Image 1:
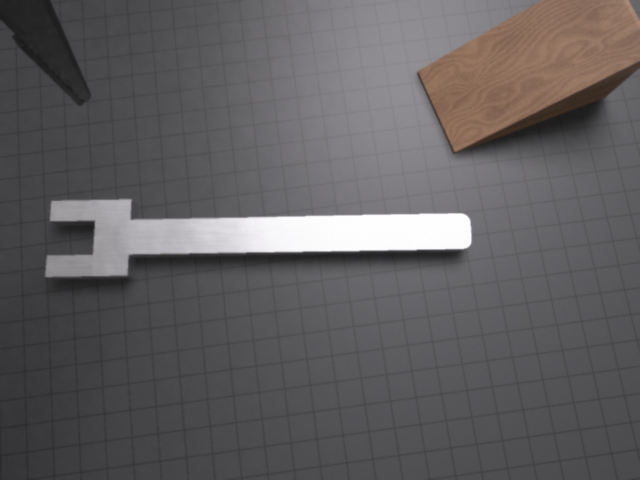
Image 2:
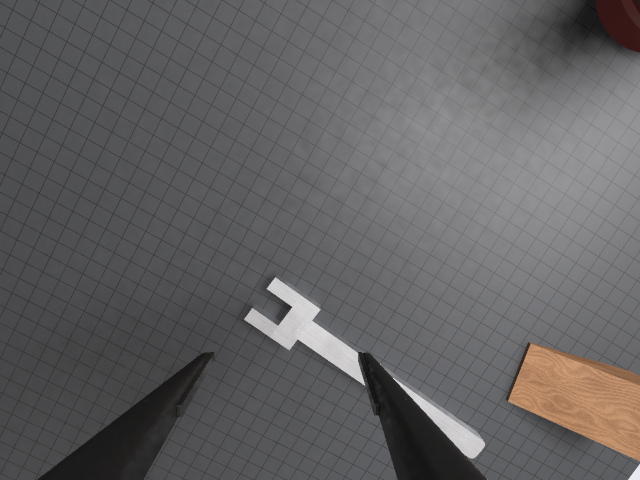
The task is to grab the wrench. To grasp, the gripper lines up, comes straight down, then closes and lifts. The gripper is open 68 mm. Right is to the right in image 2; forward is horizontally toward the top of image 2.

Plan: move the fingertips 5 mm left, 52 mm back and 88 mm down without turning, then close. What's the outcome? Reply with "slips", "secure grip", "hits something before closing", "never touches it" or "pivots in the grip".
hits something before closing

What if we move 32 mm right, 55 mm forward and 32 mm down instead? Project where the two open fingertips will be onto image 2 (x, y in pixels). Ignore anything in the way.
(285, 233) and (407, 234)

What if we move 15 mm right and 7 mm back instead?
(247, 369) and (388, 368)

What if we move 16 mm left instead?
(180, 356) and (324, 356)

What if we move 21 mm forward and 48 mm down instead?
(236, 285) and (346, 286)

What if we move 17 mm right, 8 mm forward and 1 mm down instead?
(250, 339) and (391, 339)

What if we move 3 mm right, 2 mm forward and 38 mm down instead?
(238, 320) and (353, 321)

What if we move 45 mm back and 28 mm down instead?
(232, 406) and (349, 406)
